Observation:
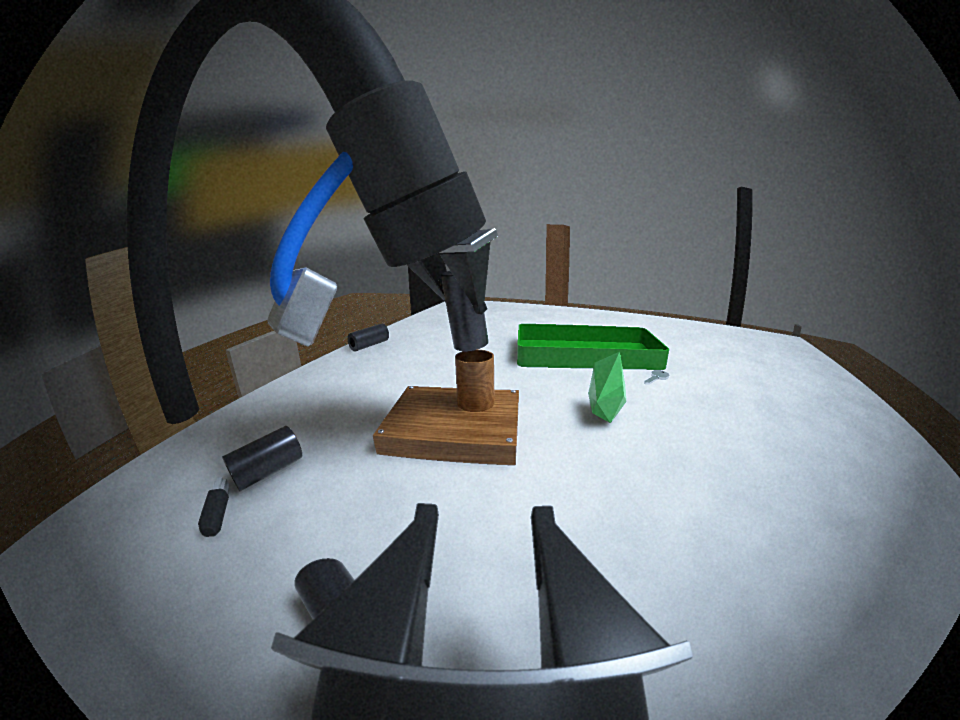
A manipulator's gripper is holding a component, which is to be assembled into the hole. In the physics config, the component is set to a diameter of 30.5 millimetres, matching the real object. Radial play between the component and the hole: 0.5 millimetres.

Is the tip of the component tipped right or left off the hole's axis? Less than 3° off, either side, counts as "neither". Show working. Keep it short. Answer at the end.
Tip at (471, 344)
30 mm back along its center line: (465, 310)
If it were straight, that would be at (470, 310)
The difference has a component of 4.4 px left
At about 1.2 px/mm, that's 4.4 / 1.2 = 3.7 mm
Its upper end leans asin(3.7 / 30) = 7° that way, so its tip points right
Answer: Right
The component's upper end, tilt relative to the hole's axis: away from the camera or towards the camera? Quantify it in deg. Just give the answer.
Towards, 3°
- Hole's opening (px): (474, 355)
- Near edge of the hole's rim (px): (474, 362)
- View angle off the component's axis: 69°
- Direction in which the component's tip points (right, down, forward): [0.13, 0.90, 0.40]
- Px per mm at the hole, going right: 1.2
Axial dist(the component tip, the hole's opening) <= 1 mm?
No
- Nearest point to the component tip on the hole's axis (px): (474, 345)
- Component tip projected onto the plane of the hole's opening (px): (471, 354)
